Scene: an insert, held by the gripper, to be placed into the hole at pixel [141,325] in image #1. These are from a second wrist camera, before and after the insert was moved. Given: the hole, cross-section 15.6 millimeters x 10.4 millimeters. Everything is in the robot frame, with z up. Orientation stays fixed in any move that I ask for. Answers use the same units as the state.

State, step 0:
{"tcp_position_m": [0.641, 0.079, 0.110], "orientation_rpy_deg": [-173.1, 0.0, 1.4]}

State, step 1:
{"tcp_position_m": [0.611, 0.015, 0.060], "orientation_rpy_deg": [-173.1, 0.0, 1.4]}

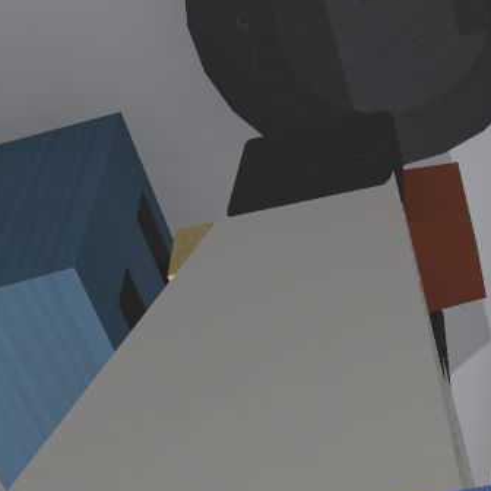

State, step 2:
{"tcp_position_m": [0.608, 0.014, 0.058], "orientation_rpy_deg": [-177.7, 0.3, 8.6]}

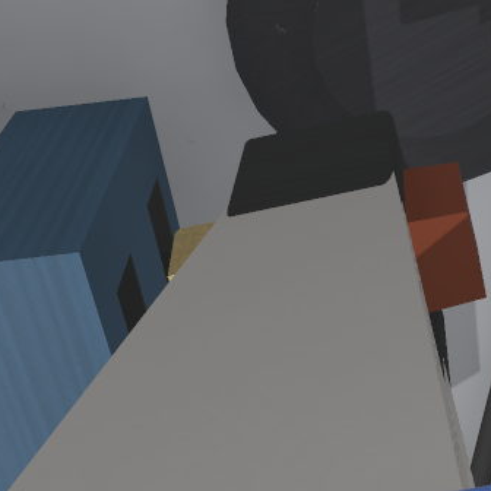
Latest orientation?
[-177.7, 0.3, 8.6]
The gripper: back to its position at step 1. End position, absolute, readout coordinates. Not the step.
[0.611, 0.015, 0.060]
